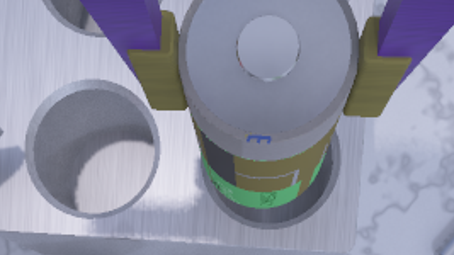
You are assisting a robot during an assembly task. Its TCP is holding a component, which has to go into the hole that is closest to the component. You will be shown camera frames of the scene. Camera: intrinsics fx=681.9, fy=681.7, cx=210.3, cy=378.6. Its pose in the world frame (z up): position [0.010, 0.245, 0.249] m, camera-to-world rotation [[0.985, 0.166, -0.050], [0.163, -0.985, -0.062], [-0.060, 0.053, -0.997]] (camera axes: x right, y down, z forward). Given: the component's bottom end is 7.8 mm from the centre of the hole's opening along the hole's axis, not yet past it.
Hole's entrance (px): (270, 159)
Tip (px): (262, 146)
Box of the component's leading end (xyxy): [201, 84, 324, 208]
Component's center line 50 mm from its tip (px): (266, 74)
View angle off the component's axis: 16°
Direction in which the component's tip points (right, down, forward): [0.06, -0.05, 1.00]
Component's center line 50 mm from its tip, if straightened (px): (266, 74)
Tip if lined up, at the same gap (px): (271, 151)

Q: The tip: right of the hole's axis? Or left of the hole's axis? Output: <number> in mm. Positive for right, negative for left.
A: -2

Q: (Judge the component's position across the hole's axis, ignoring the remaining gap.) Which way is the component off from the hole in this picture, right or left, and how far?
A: Left, 2 mm

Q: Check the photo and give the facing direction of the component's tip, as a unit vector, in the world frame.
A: [0.00, 0.00, -1.00]

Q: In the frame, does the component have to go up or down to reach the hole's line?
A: It has to go down in the frame.

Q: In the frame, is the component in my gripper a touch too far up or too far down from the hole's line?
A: up

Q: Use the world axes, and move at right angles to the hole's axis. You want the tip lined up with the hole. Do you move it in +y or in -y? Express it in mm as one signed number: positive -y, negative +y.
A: 1

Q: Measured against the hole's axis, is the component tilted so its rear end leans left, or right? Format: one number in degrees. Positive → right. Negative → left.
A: 0

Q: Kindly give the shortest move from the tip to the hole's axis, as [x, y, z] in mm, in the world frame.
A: [2.5, -0.8, 0.0]
